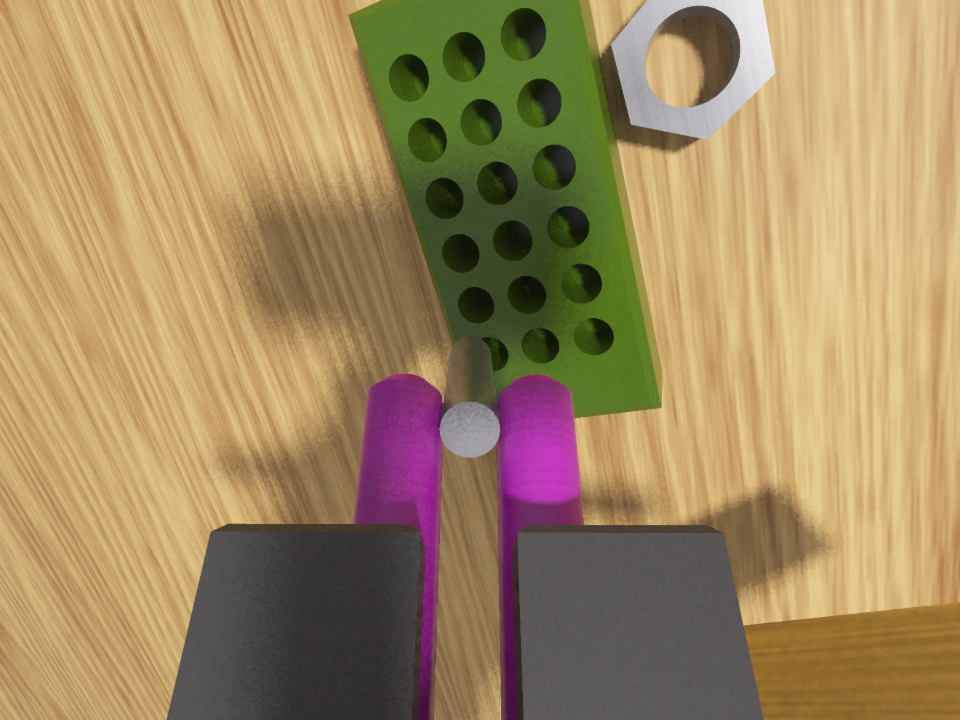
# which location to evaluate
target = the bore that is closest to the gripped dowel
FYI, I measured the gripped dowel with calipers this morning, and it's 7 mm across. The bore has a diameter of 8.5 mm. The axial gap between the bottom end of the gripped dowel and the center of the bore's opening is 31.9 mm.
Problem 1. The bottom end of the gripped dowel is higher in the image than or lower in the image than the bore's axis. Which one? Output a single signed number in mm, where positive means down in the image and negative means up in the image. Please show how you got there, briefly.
Tip at x=470, y=356, bore at x=526, y=295
Gap along the axis ≈ 31.9 mm
Pushed straight in, it lands at x=514, y=300
Its miss has a component of 6.6 px down in the image
Scale that way ≈ 4.44 px/mm
Offset = 6.6 / 4.44 = 1.5 mm
Answer: +1.5
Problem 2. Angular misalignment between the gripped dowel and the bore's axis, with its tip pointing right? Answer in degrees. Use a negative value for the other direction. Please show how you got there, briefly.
Tip at x=470, y=356
30 mm back along its center line: x=469, y=423
If it were straight, that would be at x=397, y=448
The difference has a component of 69.4 px right
At about 7.83 px/mm, that's 69.4 / 7.83 = 8.9 mm
Its rear end leans asin(8.9 / 30) = 17° that way, so its tip points left
Answer: -17
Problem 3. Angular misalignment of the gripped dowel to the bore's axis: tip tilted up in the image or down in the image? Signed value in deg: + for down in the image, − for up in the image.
+8
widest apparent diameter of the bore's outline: 40 px
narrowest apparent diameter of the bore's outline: 37 px
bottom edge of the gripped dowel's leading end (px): x=470, y=376
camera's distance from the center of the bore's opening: 12.6 cm
